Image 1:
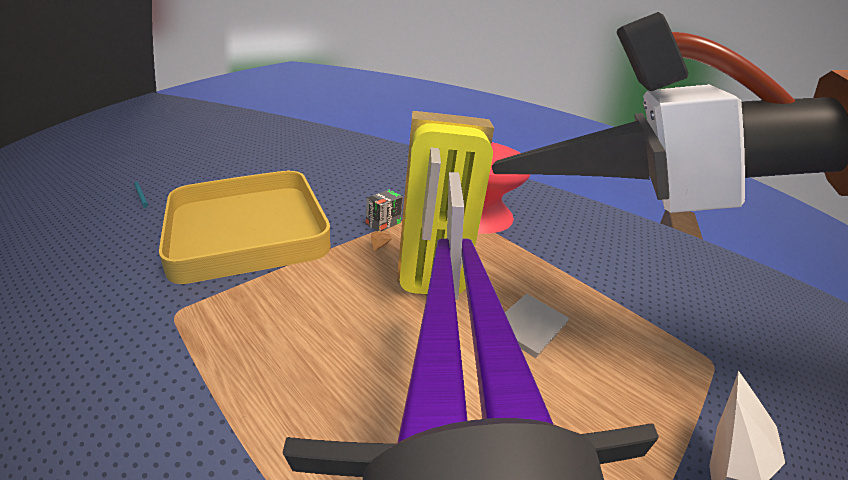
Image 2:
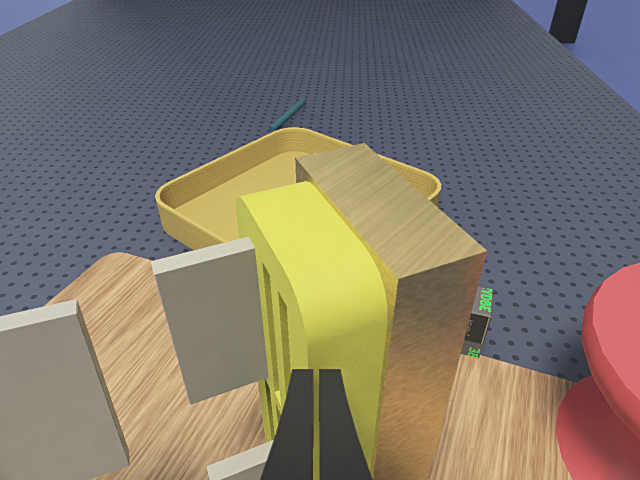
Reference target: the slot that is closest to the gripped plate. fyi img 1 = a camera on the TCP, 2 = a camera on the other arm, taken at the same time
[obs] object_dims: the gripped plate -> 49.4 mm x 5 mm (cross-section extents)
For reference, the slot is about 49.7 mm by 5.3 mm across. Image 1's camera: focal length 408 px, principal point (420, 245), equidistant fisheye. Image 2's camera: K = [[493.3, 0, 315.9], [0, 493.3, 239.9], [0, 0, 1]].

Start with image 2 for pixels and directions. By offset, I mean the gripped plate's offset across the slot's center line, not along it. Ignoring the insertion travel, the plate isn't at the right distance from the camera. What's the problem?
It's too close to the camera.
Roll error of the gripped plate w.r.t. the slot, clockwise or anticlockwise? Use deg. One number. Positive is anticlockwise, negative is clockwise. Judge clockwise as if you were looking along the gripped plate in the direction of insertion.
+6
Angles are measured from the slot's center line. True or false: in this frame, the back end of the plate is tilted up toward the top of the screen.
True
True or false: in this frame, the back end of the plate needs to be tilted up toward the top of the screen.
False
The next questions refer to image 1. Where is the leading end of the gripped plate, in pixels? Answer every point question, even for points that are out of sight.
(452, 216)
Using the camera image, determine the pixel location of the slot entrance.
(447, 187)
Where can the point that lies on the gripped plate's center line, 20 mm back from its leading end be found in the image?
(453, 235)
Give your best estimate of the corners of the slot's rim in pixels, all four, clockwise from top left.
(448, 149), (457, 150), (446, 222), (438, 221)
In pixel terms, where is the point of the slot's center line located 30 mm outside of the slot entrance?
(450, 210)
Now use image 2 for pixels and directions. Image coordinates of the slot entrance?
(272, 341)
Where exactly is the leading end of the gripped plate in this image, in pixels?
(106, 390)
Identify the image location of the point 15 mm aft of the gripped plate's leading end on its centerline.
(34, 410)
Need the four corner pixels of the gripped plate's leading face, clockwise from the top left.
(77, 298), (128, 449), (130, 465), (76, 313)
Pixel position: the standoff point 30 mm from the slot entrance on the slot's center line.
(153, 380)
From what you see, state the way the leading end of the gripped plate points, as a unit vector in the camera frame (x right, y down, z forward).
[0.93, -0.21, 0.31]
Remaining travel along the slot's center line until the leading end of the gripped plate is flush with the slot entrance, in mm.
40 mm
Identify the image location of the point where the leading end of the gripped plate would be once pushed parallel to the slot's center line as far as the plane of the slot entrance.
(272, 336)
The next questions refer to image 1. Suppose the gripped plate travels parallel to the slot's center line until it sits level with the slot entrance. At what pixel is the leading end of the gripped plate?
(447, 184)
